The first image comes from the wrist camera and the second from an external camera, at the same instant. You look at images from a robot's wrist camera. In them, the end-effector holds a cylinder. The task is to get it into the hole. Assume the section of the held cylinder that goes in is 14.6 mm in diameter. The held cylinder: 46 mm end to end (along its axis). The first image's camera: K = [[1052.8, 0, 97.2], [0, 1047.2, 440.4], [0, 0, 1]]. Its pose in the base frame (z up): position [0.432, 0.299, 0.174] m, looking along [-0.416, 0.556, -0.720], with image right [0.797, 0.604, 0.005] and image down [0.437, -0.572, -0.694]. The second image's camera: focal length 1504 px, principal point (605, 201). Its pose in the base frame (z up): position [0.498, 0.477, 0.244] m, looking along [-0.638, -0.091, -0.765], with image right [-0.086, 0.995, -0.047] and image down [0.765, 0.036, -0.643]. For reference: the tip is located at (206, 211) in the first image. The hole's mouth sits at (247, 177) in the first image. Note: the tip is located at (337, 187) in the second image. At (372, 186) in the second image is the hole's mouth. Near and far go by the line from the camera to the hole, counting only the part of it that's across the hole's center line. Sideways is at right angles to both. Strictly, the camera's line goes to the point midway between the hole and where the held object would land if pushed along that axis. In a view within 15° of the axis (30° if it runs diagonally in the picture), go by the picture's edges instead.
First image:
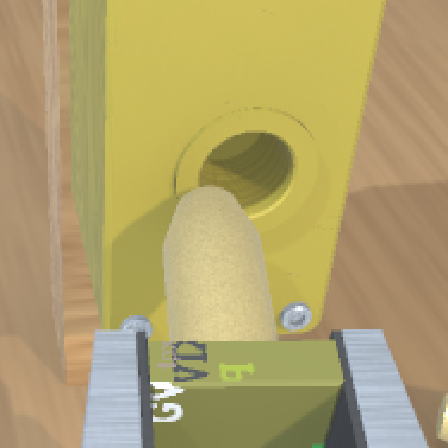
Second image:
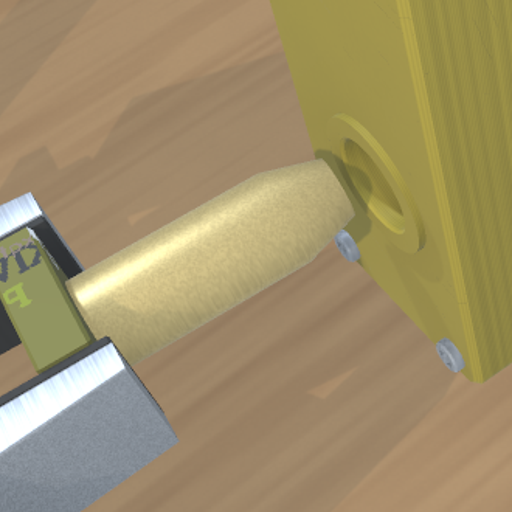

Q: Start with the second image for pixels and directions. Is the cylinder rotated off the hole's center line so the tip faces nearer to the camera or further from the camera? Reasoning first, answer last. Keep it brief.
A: If it were straight, the cylinder would be seen about 76° from end-on
It's seen about 84° from end-on
Its tail end leans 84 - 76 = 8° further from the camera, so its tip points nearer to the camera
Answer: nearer
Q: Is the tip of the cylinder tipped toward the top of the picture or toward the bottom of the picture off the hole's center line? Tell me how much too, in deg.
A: down, 2°
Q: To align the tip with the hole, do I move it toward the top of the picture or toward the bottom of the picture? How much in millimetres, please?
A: down, 2.4 mm
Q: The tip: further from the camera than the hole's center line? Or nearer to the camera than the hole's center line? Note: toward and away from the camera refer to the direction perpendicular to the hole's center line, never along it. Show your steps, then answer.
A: The second image: tip at (337, 187), hole at (372, 186)
The first image: tip at (206, 211), hole at (247, 177)
Let g be the gap along the axis, d the offset away from the second image's camera, and s the offset downward in the second image
s ≈ -2.4 mm
In the second image it looks 4.2 mm out along the axis: 0.96 g + 0.27 d = 4.2
In the first image it looks -7.6 mm across the axis (right is positive): -0.91 d + 0.41 s = -7.6
Solving: g = 2.3 mm, d = 7.3 mm
Answer: further
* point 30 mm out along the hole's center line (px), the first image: (299, 298)
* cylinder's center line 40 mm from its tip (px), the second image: (82, 333)
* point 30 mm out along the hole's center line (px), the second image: (184, 302)
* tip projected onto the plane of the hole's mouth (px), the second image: (351, 178)
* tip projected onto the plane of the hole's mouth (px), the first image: (203, 202)
